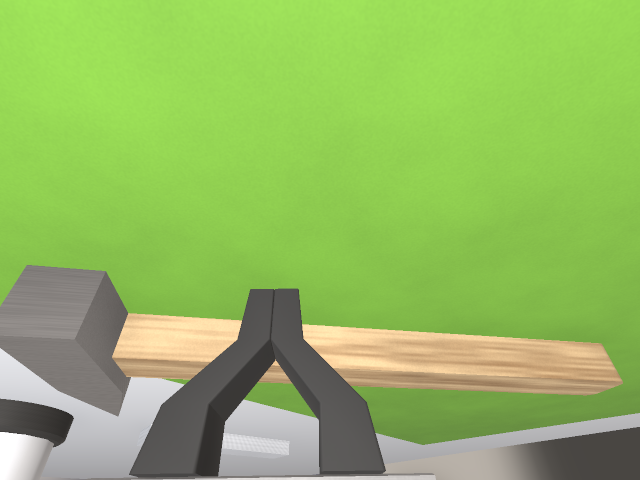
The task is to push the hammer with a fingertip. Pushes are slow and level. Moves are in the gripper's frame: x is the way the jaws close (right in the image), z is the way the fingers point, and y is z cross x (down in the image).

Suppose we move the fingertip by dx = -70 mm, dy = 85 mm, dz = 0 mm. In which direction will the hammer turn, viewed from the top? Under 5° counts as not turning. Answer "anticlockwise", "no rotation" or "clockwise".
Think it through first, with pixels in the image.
The push goes from [276, 302] to [164, 379].
In the image, it goes mostly left.
The center of mass is at [135, 349].
The push's line passes below the center of mass.
Pushing left, below the center of mass, turns it clockwise.
Answer: clockwise

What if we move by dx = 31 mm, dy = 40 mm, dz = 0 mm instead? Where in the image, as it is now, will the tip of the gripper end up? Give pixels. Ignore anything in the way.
[352, 345]

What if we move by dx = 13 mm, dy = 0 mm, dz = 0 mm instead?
[312, 302]

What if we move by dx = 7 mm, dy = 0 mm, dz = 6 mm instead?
[295, 287]
